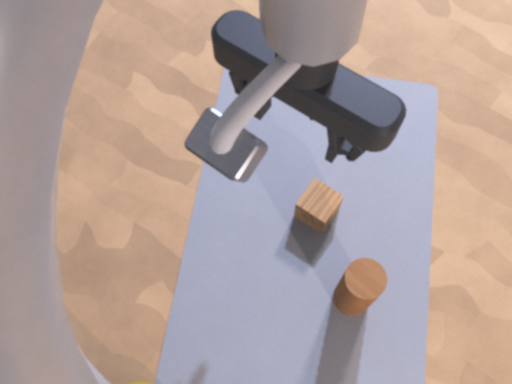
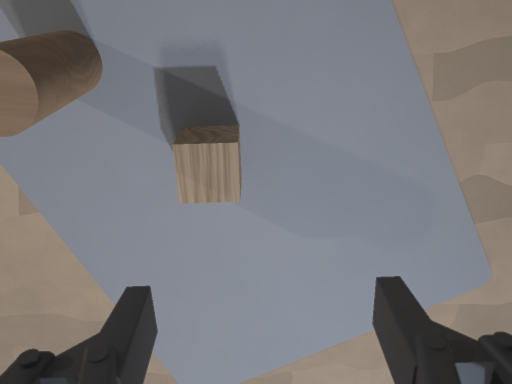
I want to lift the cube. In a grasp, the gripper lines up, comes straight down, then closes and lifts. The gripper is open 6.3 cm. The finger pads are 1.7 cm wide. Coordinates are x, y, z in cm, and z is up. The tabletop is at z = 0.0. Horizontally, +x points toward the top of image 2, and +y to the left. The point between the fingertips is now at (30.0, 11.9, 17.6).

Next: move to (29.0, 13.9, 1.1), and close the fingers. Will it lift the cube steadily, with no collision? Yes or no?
Yes

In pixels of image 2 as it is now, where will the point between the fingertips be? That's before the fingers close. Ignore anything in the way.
(224, 152)

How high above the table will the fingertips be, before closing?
1.1 cm
